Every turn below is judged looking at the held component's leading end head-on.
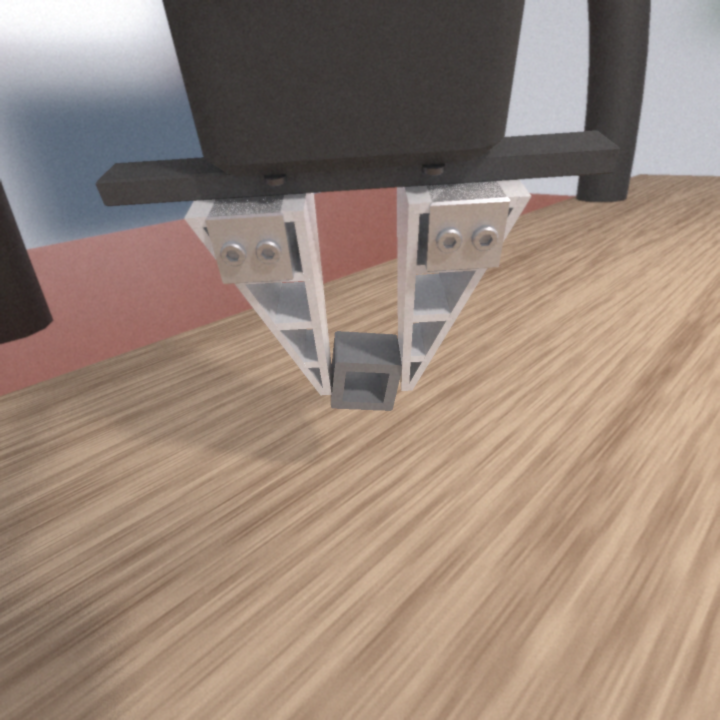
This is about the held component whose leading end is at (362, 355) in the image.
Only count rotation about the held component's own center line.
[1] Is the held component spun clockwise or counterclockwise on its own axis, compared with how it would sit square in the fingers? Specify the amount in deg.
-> Counterclockwise, 9.2°

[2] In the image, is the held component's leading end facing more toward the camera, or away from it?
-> Away
